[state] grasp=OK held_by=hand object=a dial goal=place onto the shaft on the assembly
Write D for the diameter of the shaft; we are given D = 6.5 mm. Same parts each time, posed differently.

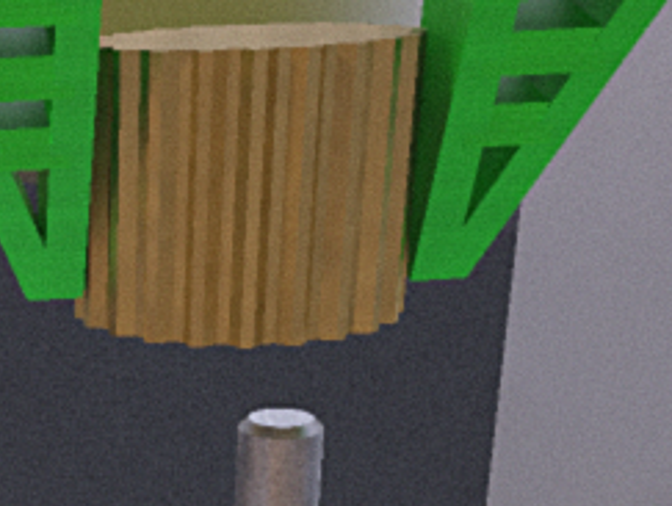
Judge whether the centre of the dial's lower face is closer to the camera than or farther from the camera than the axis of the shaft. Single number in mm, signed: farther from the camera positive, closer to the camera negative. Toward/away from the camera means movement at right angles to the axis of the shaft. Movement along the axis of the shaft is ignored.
-2.0

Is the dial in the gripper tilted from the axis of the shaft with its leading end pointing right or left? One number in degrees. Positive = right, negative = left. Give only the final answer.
0

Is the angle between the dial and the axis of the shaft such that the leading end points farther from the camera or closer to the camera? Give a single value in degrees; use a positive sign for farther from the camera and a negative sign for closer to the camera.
0
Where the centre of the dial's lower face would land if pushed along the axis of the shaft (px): (229, 424)

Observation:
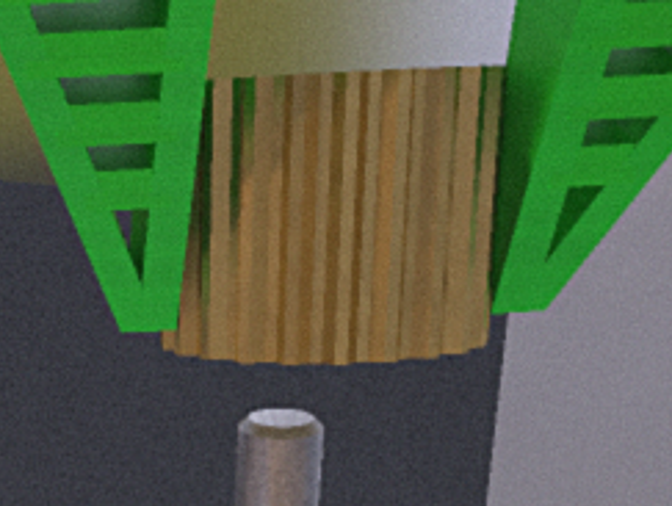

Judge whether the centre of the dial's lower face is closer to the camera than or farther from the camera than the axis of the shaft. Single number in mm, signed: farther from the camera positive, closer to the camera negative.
+0.7

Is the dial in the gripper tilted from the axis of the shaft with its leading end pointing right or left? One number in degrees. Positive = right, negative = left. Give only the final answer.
+1

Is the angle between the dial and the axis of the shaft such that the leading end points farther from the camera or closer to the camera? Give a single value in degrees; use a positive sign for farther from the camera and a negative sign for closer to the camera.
-6
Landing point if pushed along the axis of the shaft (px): (314, 416)

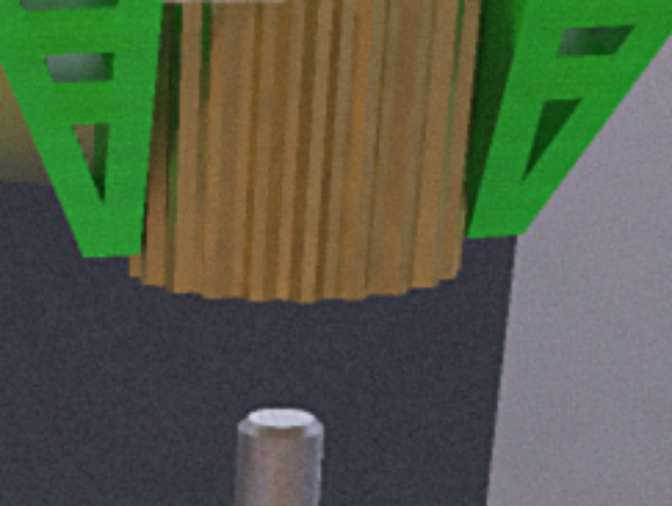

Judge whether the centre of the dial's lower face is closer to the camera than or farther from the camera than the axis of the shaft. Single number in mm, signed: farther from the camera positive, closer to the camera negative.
0.0

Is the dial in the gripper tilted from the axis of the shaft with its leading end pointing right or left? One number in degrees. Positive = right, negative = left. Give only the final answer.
0

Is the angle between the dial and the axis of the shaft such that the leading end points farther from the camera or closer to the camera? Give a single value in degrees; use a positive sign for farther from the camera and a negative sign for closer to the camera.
0
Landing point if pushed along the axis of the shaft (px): (281, 417)

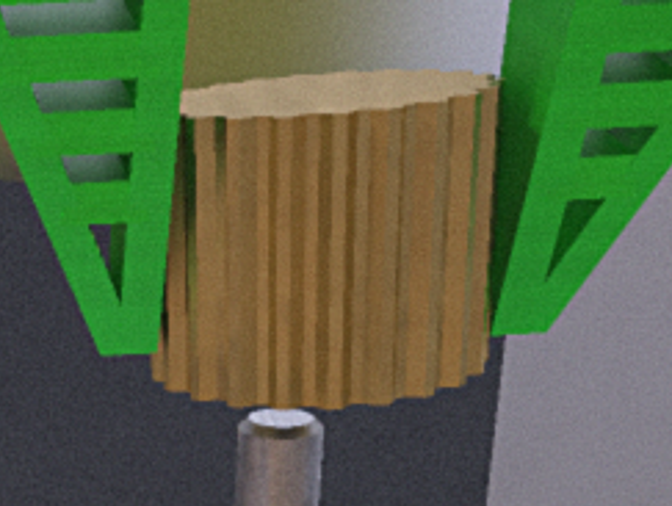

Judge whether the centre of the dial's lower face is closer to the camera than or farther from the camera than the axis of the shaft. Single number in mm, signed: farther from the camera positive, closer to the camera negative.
-3.6

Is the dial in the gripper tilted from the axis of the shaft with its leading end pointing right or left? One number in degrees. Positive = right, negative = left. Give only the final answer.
+3

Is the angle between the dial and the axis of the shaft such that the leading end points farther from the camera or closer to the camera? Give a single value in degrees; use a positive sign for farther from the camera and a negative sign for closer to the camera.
+1
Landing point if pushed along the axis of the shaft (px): (309, 431)
